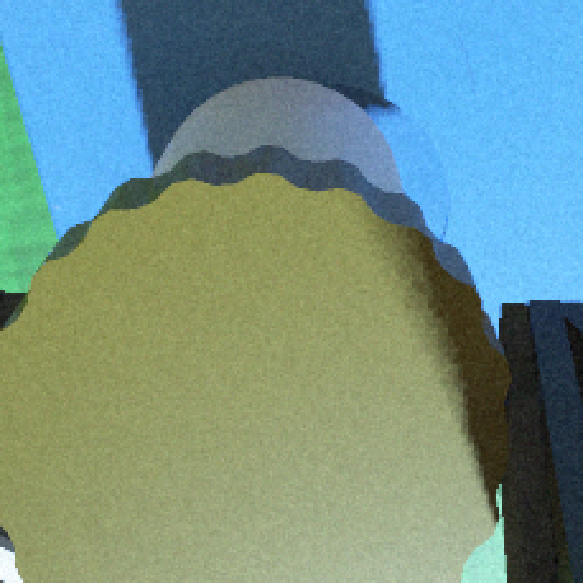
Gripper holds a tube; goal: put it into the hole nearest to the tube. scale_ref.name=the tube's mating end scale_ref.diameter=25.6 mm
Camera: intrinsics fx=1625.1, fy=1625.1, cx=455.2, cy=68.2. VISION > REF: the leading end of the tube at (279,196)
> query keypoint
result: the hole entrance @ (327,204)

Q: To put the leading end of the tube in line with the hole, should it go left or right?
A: Right

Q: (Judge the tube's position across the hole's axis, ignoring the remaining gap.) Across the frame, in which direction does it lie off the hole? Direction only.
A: left

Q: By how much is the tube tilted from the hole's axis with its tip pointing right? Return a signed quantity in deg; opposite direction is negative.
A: -2.2

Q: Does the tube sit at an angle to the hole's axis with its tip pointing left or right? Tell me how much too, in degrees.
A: 2.2° left

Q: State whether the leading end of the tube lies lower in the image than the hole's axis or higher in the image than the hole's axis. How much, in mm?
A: 1.5 mm higher

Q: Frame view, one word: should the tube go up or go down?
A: down

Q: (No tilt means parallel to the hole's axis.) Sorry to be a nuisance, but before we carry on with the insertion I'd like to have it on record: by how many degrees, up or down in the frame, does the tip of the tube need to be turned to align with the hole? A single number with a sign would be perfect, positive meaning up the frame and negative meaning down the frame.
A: +2.8°

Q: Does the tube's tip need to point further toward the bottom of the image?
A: No

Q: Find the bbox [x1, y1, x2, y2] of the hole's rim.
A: [205, 84, 448, 320]

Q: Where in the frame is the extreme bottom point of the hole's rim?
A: (328,321)

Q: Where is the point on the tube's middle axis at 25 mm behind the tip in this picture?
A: (273,249)

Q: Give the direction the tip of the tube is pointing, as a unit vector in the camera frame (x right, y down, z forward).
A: [-0.08, -0.11, 0.99]

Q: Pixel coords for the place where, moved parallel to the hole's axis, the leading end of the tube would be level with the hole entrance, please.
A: (280,191)

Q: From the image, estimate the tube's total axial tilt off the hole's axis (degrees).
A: 3.5
